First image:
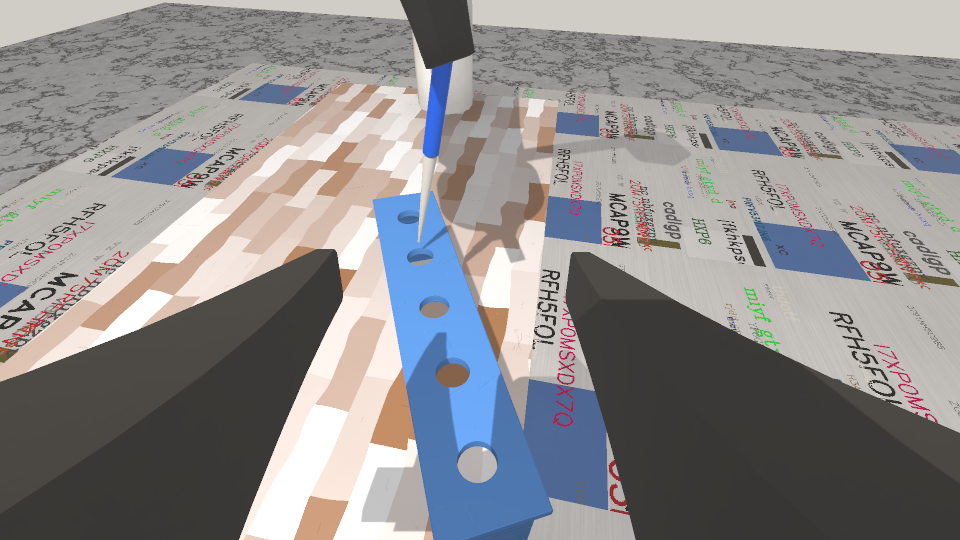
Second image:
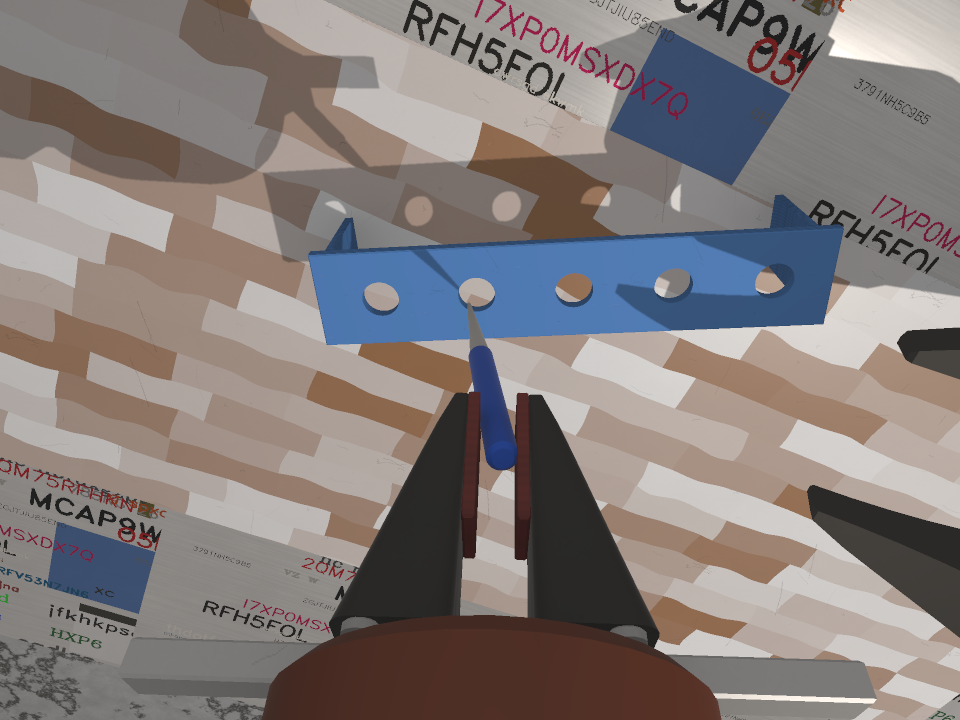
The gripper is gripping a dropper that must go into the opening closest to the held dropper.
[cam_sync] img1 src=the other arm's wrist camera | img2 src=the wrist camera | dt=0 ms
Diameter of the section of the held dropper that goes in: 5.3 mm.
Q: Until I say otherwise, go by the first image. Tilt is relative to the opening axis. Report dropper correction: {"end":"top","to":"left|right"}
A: {"end":"top","to":"left"}
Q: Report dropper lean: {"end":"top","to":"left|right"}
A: {"end":"top","to":"right"}
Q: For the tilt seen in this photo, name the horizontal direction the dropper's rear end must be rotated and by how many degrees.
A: Left, 10°
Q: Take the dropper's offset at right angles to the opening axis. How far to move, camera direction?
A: 2 mm toward the camera.
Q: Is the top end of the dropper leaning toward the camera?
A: Yes
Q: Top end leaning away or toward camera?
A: toward
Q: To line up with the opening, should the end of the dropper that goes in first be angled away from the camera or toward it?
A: toward
